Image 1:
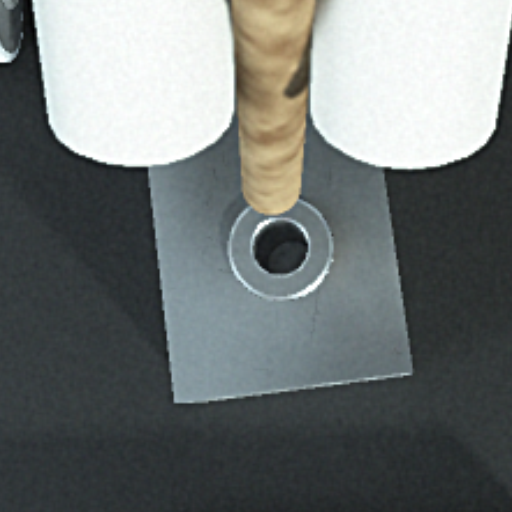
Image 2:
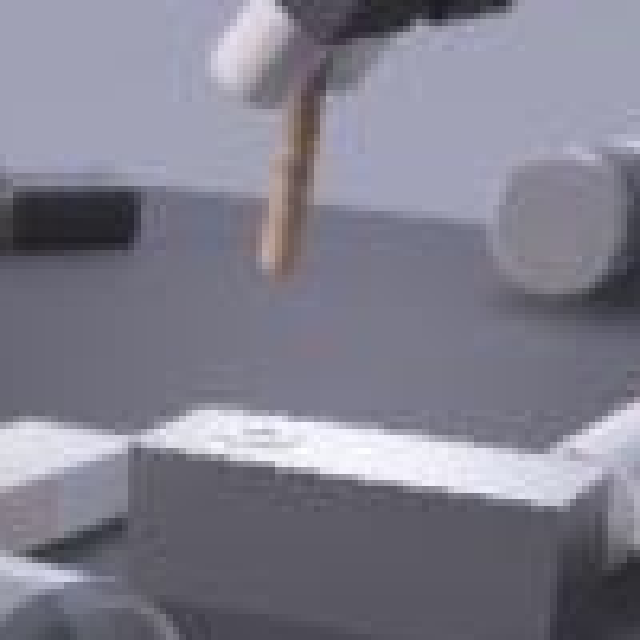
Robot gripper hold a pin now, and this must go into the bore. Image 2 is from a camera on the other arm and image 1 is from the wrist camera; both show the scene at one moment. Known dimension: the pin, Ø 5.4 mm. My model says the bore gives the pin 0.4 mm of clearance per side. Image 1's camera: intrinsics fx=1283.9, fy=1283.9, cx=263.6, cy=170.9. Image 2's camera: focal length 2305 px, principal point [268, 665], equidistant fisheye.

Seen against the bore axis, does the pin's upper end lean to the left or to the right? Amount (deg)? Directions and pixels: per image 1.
5° right
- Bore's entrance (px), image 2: [259, 431]
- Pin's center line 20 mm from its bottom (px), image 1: [272, 108]
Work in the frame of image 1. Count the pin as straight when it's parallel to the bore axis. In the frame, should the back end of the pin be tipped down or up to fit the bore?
down
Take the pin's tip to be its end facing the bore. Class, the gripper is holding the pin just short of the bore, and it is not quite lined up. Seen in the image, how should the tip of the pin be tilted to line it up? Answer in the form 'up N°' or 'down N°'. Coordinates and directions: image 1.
up 9°
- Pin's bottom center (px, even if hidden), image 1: [271, 189]
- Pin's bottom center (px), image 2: [279, 270]
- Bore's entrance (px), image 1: [280, 247]
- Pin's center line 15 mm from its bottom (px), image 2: [293, 171]
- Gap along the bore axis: 24.5 mm
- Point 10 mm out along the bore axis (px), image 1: [273, 236]
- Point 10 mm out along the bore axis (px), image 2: [262, 364]
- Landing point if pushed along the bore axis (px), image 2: [271, 434]
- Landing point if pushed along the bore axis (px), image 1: [288, 224]
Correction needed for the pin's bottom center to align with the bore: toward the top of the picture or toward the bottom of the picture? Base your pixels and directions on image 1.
Down
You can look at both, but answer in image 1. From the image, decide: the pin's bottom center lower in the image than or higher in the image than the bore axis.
Higher
